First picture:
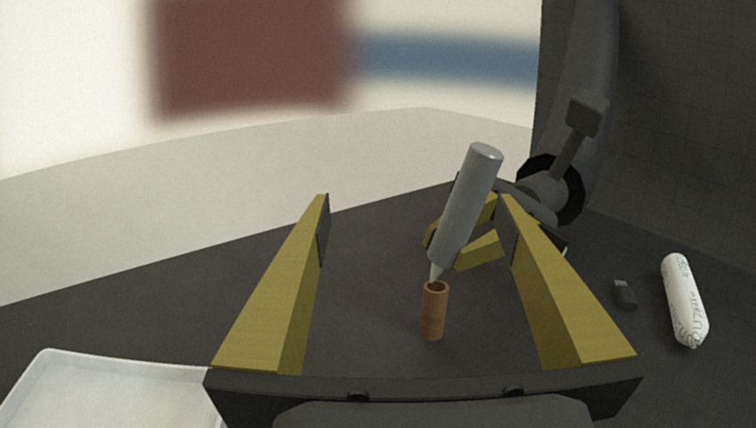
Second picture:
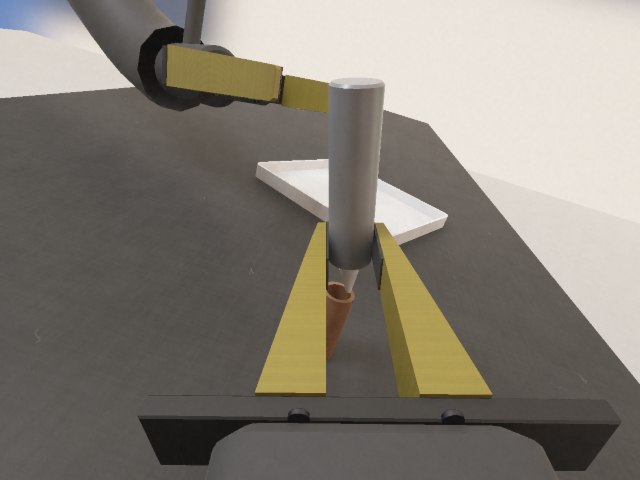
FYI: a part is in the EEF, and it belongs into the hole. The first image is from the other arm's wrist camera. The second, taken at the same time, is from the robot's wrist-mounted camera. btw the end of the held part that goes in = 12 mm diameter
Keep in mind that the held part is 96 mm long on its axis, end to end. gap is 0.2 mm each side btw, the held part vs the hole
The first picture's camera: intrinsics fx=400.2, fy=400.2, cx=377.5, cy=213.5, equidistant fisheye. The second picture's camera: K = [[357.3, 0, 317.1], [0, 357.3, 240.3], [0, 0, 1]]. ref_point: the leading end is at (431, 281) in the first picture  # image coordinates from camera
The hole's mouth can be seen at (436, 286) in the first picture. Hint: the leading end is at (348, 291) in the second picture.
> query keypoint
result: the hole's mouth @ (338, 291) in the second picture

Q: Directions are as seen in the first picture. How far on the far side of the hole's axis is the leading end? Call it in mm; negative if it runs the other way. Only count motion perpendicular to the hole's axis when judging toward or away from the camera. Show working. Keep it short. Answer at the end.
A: The first picture: leading end at (431, 281), hole at (436, 286)
The second picture: leading end at (348, 291), hole at (338, 291)
Let g be the gap along the axis, d the offset away from the first picture's camera, and s the offset to the right in the first picture
s ≈ -3.7 mm
In the first picture it looks 2.6 mm out along the axis: 0.84 g + 0.54 d = 2.6
In the second picture it looks 1.8 mm out along the axis: 0.83 g - 0.38 d - 0.41 s = 1.8
Solving: g = 1.5 mm, d = 2.5 mm
=> 2.5

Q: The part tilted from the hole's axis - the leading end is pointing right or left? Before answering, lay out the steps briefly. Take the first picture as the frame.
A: Leading end at (431, 281)
50 mm back along its center line: (459, 219)
If it were straight, that would be at (437, 210)
The difference has a component of 22.1 px right
At about 1.68 px/mm, that's 22.1 / 1.68 = 13.2 mm
Its back end leans asin(13.2 / 50) = 15° that way, so its leading end points left
=> left

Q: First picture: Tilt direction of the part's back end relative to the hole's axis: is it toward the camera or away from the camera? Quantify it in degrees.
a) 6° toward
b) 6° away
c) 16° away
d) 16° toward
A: a
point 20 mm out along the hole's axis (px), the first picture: (439, 259)
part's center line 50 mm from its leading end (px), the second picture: (352, 199)
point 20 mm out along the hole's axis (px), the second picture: (351, 258)
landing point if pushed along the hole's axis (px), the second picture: (347, 294)
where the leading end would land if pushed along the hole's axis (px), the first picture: (431, 283)
